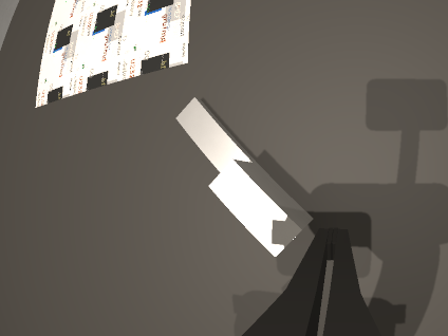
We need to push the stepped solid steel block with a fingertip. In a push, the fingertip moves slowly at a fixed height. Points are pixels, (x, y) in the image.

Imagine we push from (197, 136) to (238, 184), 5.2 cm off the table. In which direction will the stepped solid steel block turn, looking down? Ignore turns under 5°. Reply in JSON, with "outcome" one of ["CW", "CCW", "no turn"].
{"outcome": "no turn"}
